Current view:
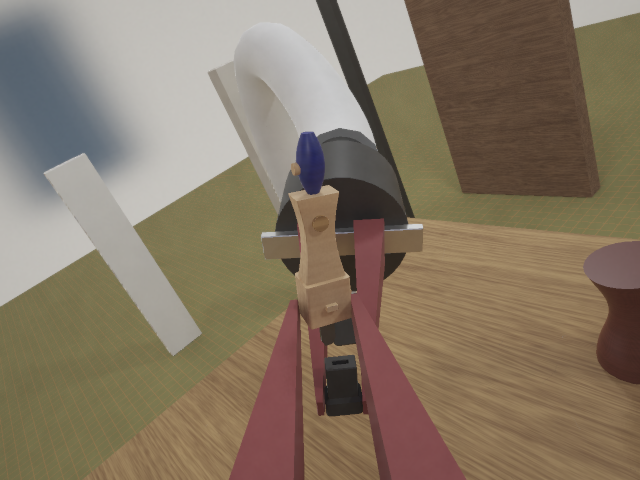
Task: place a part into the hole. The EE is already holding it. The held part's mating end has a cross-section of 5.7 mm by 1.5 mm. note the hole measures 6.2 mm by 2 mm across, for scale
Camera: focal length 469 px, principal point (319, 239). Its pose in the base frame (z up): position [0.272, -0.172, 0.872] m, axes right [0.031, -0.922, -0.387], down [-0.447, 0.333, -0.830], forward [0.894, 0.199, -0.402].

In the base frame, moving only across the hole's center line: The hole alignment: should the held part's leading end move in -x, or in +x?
-x

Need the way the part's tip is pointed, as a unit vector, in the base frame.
[-0.05, 0.30, -0.95]

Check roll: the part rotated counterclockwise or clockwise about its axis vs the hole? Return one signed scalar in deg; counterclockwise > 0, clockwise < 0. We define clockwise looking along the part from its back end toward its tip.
19

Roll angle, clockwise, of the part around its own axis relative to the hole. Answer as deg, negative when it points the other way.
-19

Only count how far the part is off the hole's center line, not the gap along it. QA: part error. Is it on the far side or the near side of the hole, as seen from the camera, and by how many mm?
Far side, 3.1 mm

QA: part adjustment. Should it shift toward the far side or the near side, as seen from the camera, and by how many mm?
Near side, 3.1 mm

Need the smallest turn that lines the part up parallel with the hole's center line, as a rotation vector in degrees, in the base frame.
[0, -2, -1]

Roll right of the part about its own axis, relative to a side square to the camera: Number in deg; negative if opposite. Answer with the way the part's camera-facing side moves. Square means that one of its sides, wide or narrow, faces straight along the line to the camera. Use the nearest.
19

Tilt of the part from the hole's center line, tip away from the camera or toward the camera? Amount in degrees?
Toward, 3 degrees

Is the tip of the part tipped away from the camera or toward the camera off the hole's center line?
Toward

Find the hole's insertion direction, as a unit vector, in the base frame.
[0.00, 0.30, -0.95]

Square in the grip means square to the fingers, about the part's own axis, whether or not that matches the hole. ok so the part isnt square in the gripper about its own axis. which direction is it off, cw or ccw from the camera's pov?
ccw

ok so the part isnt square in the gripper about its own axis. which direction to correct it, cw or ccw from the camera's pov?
cw

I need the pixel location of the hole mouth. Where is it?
(340, 362)

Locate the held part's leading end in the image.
(328, 344)

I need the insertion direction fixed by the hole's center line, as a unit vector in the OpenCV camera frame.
[0.09, 0.89, 0.44]

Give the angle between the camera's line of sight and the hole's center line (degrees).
49 degrees

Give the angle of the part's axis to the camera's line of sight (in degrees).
54 degrees

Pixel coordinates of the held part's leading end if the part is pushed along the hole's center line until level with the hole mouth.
(330, 357)
